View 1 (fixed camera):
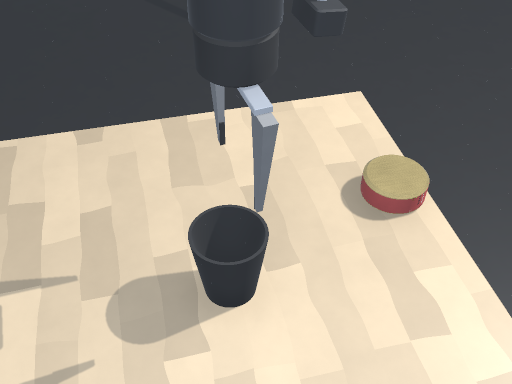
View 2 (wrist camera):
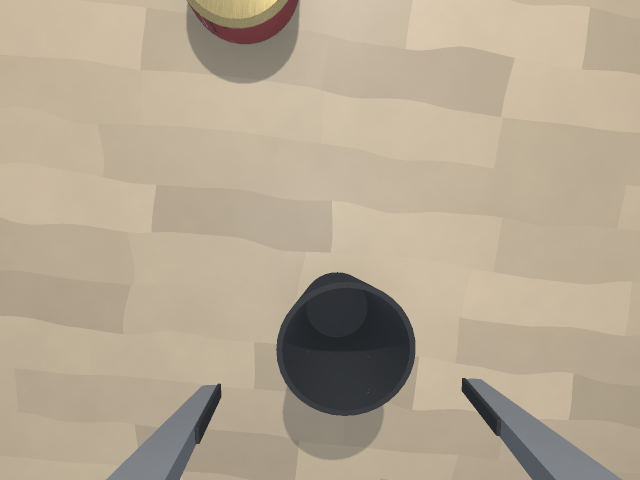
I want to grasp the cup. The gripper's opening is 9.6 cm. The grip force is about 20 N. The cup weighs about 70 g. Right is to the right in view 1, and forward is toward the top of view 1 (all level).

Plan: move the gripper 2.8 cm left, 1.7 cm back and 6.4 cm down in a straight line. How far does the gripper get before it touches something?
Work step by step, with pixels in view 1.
Path of the gripper's tip: [238, 174] to [211, 232]
Height above the table: 16.0 cm to 9.6 cm
Nothing is in the way.
Answer: All the way
